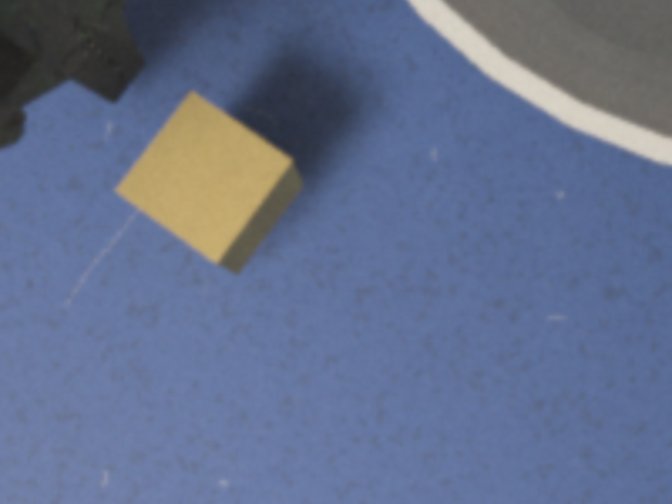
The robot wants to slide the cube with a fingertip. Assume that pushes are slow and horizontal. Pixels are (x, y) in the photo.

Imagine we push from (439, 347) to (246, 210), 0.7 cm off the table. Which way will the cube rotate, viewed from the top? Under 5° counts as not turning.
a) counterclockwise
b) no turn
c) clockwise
b
